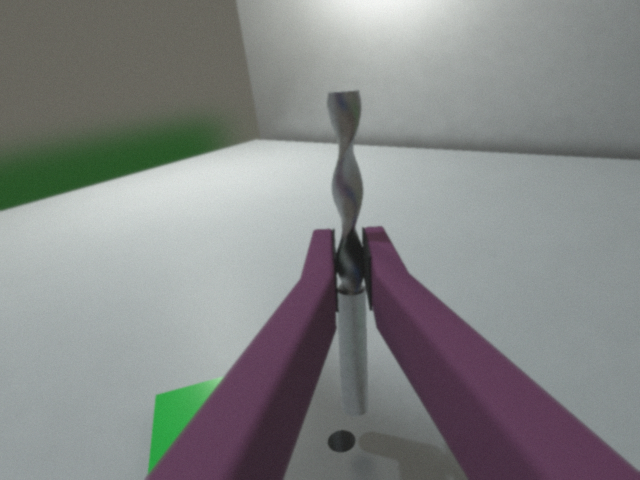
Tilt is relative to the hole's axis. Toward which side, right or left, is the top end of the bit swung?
right
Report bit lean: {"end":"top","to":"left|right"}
{"end":"top","to":"right"}
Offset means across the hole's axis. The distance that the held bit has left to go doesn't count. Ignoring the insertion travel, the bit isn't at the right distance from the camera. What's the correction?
Bring it closer to the camera.
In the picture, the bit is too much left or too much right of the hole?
Too much right
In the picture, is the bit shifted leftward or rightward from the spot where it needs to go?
It's shifted rightward.
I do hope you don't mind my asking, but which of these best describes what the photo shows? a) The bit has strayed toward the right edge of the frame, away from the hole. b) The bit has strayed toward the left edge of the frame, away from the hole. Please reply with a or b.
a
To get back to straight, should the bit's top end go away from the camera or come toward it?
Toward
